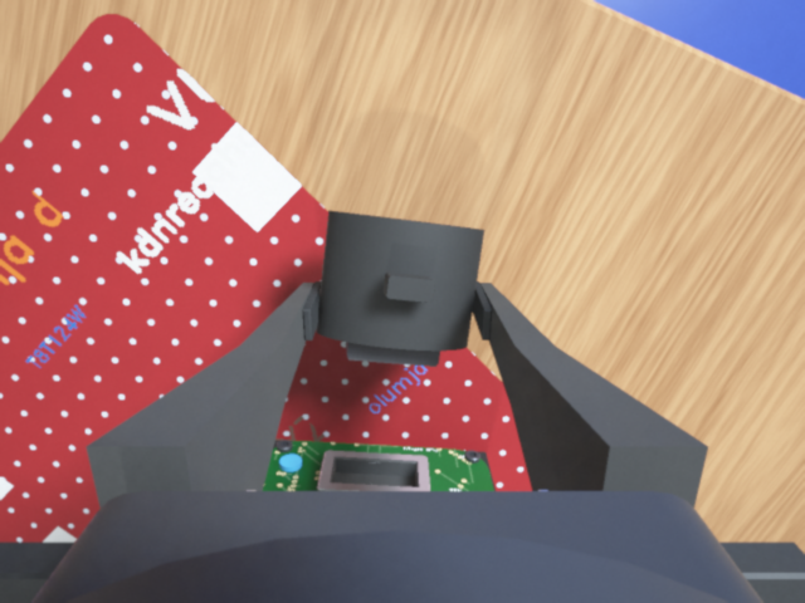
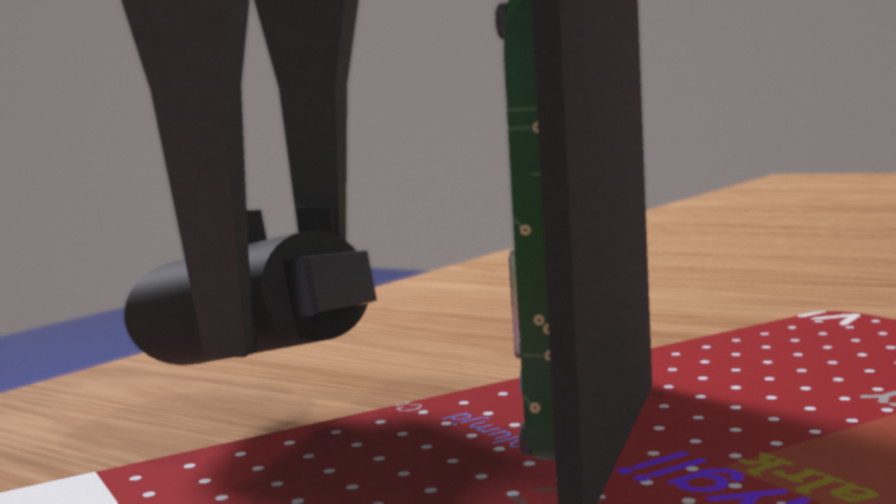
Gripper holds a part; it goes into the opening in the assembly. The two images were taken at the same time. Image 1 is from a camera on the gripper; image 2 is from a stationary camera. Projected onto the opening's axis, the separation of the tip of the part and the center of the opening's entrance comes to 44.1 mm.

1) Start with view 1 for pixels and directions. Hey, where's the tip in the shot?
[390, 357]
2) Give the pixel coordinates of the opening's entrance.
[375, 471]
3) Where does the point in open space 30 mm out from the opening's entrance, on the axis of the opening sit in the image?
[380, 394]
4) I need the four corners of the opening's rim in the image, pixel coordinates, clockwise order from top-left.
[335, 457], [416, 461], [417, 486], [331, 481]
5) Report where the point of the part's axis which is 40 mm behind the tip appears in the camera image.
[406, 230]
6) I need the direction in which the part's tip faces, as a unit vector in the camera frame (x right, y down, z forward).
[-0.12, 0.98, 0.16]
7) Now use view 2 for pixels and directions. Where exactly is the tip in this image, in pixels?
[344, 279]
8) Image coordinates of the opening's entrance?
[533, 287]
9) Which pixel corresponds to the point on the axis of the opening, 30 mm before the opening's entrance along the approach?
[399, 288]
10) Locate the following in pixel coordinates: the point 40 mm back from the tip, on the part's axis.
[202, 309]
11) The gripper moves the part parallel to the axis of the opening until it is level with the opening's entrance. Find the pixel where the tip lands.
[535, 278]
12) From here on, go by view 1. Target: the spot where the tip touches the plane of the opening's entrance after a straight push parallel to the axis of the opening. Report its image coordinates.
[382, 474]
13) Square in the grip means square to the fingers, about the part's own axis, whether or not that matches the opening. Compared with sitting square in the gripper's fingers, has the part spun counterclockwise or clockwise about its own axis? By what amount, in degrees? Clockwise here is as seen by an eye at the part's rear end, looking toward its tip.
counterclockwise, 8°
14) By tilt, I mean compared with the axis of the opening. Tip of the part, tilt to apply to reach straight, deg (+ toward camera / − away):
-11°
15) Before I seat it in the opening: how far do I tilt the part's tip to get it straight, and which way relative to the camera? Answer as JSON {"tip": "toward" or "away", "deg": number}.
{"tip": "away", "deg": 11}
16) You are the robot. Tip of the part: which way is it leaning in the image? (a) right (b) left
b
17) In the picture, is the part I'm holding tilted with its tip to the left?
Yes
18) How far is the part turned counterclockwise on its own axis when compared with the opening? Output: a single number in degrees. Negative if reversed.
7
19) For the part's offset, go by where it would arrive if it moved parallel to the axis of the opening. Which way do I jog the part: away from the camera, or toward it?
away
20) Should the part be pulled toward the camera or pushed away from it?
pushed
